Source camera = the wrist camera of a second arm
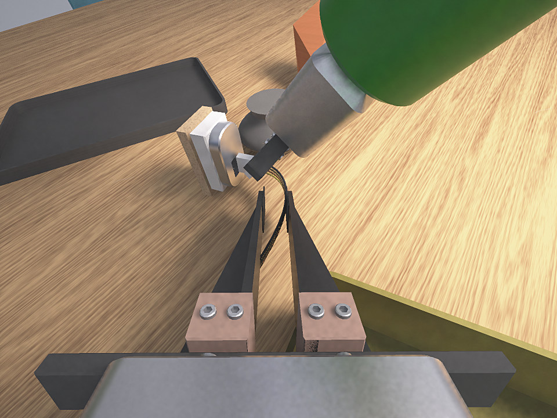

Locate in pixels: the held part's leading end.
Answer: x=238, y=162

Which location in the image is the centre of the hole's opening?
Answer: x=235, y=167

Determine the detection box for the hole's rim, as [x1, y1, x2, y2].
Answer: [231, 157, 239, 177]

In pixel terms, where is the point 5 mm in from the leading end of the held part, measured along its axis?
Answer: x=244, y=163

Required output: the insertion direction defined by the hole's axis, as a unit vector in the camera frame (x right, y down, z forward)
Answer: [-0.92, -0.24, 0.31]

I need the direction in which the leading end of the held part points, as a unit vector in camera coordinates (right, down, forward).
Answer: [-0.95, -0.23, 0.22]

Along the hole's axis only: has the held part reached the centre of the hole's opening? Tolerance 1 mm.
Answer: Yes

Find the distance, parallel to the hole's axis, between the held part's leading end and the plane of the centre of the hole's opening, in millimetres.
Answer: 0.7 mm

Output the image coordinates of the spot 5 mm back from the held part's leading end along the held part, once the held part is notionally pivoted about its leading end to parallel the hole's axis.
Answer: x=244, y=163

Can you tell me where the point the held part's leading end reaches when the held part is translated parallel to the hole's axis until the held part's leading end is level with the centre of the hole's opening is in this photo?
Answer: x=237, y=162

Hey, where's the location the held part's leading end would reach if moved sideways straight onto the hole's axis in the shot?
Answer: x=236, y=167

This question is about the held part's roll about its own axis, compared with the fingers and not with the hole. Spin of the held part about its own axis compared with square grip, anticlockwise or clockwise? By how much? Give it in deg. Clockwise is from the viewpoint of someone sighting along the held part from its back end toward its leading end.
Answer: 0°

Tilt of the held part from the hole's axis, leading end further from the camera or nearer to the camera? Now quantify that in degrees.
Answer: Nearer, 6°

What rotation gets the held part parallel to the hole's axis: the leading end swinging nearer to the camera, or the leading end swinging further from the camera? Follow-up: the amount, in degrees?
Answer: Further, 6°
